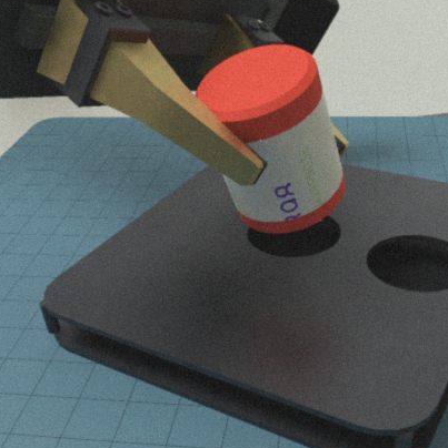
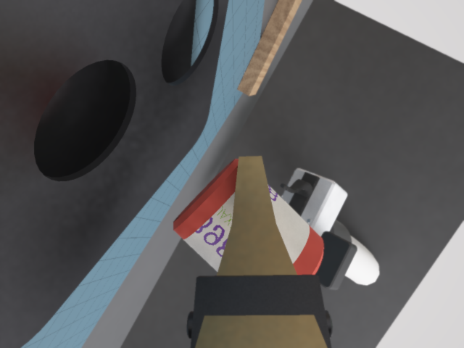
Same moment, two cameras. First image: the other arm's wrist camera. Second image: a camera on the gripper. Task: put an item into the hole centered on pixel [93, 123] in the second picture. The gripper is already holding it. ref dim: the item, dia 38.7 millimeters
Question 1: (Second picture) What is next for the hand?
Tilt the item's tail end 13 degrees up in the image and 12 degrees closer to the camera, pivoting on its leading end. Shift the item 33.7 mm closer to the camera. Then push it straight in.
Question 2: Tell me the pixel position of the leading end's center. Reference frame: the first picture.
(292, 198)
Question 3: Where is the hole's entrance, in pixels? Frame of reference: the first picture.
(293, 231)
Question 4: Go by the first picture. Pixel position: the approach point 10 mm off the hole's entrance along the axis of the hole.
(293, 211)
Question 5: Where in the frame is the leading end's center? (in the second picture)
(204, 190)
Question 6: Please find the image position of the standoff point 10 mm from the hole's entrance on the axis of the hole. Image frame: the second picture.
(120, 140)
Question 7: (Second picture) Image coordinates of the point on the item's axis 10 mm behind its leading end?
(222, 207)
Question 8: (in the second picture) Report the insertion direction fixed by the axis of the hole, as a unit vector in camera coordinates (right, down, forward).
[-0.86, -0.50, 0.12]
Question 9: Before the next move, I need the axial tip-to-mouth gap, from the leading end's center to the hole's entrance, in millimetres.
33.8
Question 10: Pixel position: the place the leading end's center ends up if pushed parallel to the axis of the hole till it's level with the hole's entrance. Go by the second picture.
(134, 148)
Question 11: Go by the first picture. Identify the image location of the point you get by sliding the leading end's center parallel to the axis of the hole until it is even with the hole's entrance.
(293, 276)
